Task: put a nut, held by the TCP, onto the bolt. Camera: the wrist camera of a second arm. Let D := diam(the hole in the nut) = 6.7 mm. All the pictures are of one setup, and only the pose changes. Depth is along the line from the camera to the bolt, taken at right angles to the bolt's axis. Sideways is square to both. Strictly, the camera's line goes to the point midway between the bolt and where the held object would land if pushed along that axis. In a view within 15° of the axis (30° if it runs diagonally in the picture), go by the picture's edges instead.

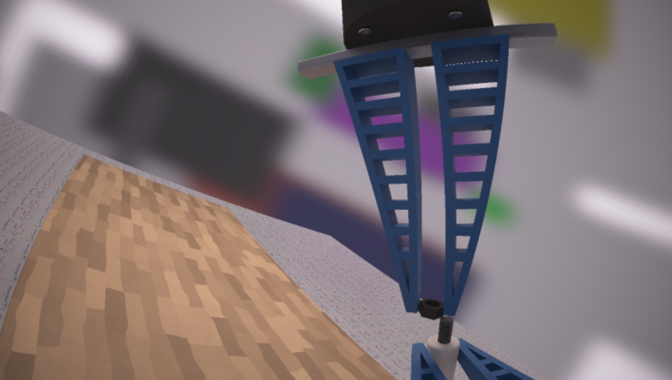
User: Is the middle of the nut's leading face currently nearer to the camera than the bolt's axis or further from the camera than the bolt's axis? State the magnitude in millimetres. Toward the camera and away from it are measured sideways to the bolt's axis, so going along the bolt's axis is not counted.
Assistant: 1.6 mm further
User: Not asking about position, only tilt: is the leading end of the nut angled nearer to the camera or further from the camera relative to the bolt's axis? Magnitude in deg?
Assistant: 0°
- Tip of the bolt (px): [447, 318]
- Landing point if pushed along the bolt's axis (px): [430, 316]

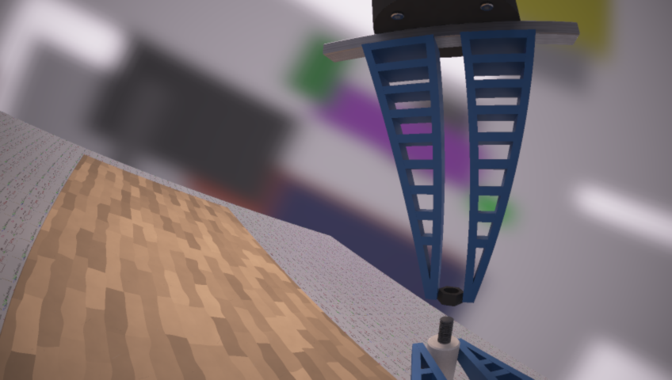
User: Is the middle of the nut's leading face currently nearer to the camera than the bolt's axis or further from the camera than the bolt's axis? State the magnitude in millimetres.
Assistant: 4.0 mm further
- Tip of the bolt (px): [447, 318]
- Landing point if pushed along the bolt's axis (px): [448, 314]

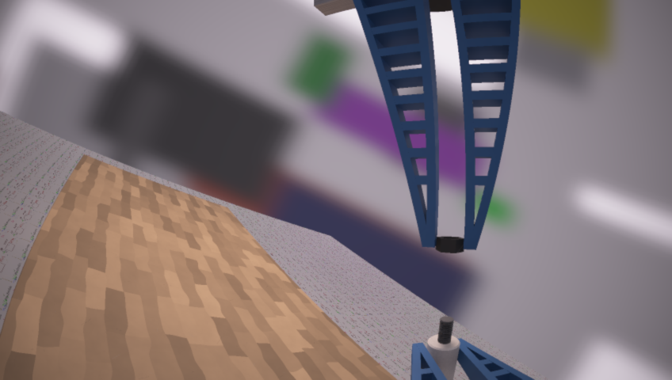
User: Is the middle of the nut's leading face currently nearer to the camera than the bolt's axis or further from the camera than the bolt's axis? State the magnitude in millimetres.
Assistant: 3.5 mm nearer
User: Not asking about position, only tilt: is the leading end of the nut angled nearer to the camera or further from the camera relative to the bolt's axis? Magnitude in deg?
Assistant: 4° nearer
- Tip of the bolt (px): [447, 318]
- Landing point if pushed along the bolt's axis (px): [442, 322]

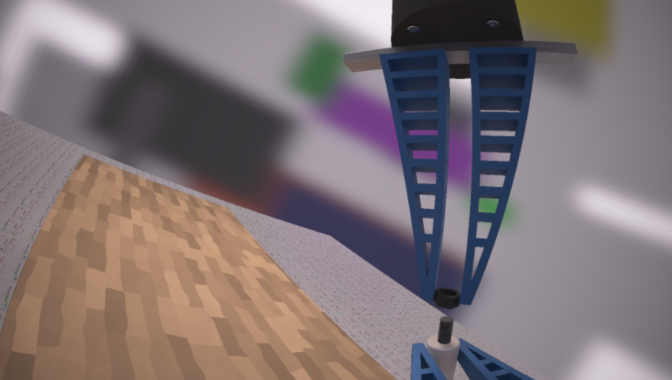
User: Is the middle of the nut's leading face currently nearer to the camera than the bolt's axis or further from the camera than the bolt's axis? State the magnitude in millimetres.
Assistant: 0.9 mm further
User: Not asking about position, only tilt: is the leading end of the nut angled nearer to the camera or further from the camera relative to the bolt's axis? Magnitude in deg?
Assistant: 1° further
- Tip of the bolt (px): [447, 318]
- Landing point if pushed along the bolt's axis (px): [444, 317]

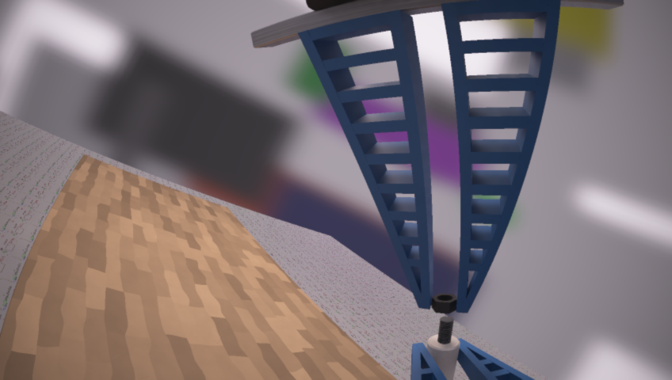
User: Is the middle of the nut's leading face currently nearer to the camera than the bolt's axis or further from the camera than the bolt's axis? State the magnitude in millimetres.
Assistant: 0.9 mm further
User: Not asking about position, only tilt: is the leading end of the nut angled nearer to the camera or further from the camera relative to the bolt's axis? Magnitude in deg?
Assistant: 0°
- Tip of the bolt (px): [447, 318]
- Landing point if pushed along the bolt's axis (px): [443, 317]

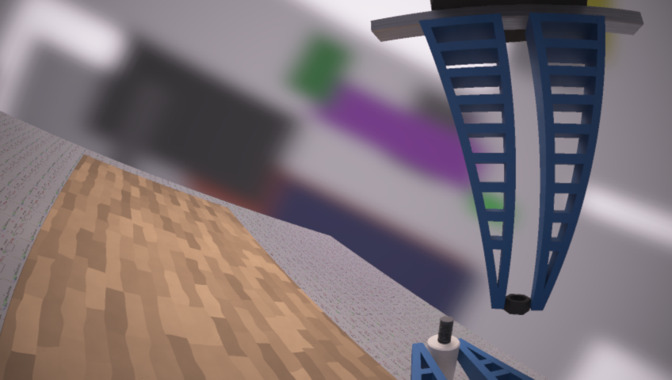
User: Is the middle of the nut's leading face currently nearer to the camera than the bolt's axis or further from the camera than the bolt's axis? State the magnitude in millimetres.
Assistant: 3.1 mm nearer
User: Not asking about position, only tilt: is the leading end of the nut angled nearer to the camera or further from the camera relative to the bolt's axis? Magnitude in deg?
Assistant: 3° nearer
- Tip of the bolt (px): [447, 318]
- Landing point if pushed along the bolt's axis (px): [512, 328]

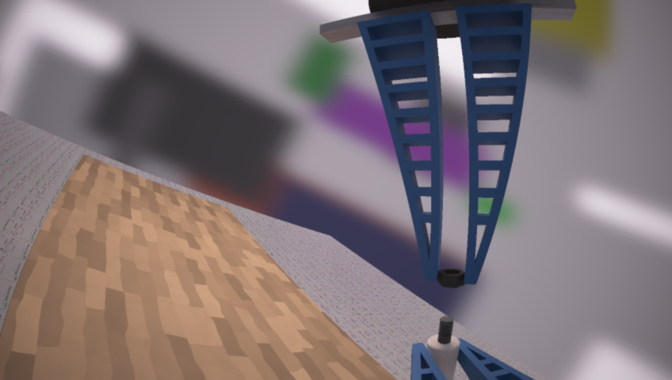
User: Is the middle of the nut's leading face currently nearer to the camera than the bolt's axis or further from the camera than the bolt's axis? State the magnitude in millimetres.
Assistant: 0.0 mm
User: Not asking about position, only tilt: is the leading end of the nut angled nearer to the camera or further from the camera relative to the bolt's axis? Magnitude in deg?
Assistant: 0°
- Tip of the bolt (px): [447, 318]
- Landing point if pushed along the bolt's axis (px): [447, 318]

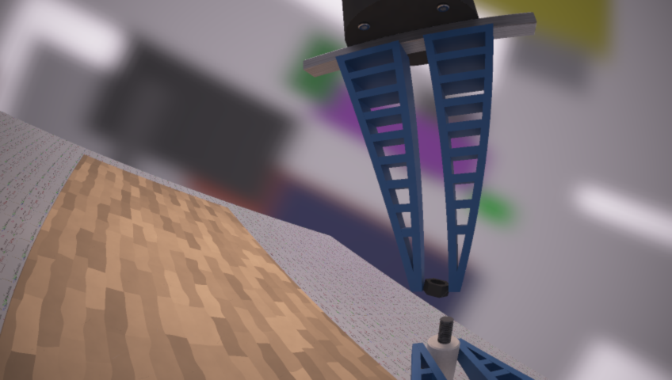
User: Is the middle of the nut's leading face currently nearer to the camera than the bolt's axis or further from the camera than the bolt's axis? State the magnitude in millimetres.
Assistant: 3.8 mm further
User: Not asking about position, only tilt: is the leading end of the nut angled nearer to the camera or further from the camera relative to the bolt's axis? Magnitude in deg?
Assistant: 4° nearer
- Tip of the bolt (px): [447, 318]
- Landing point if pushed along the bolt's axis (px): [433, 314]
